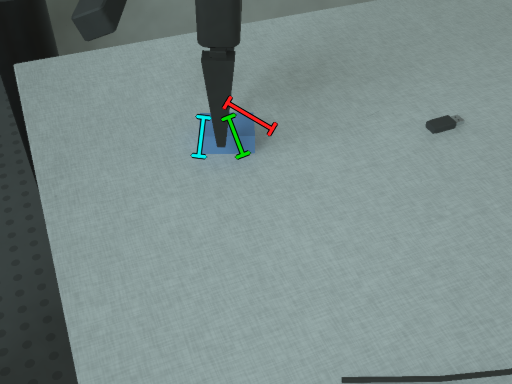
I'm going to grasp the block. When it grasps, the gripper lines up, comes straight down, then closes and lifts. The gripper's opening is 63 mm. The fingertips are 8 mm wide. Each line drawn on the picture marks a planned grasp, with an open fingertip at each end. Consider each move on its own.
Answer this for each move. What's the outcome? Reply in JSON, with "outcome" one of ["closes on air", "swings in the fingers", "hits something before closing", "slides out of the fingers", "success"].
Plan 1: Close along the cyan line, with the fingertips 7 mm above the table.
{"outcome": "success"}
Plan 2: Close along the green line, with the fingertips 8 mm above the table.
{"outcome": "success"}
